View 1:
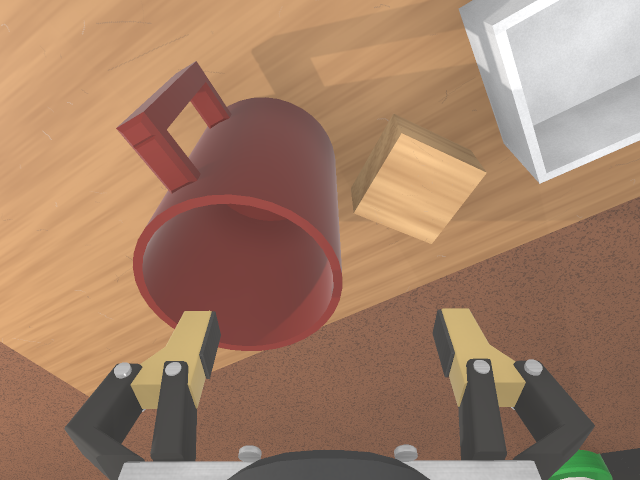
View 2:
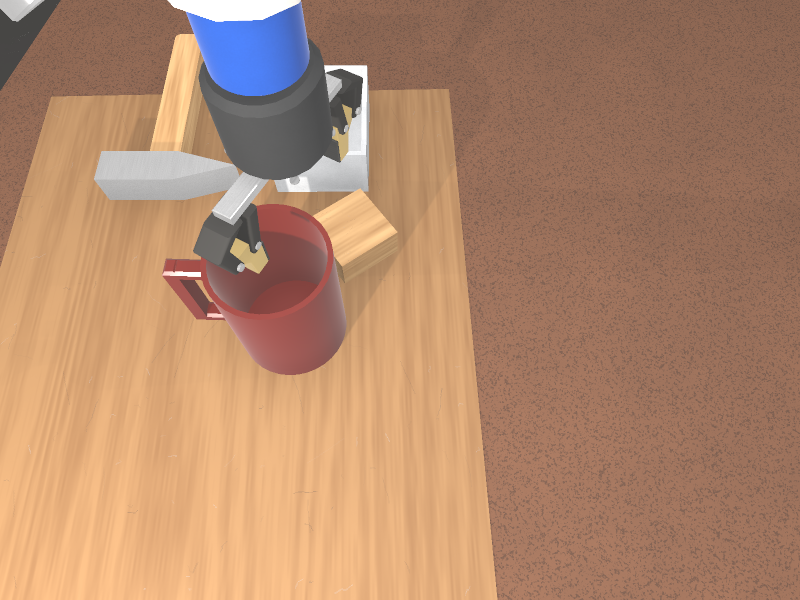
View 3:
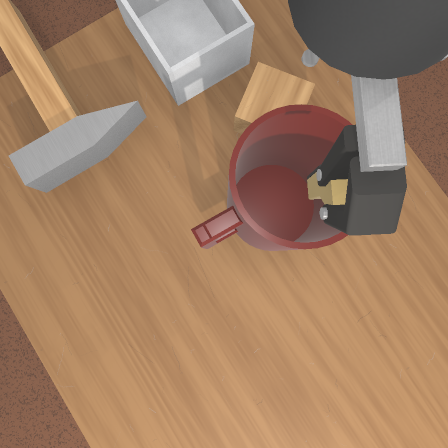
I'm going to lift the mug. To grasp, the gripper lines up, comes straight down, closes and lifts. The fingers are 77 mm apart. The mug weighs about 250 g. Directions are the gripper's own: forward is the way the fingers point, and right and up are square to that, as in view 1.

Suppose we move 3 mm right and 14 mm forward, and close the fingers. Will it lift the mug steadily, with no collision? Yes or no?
No
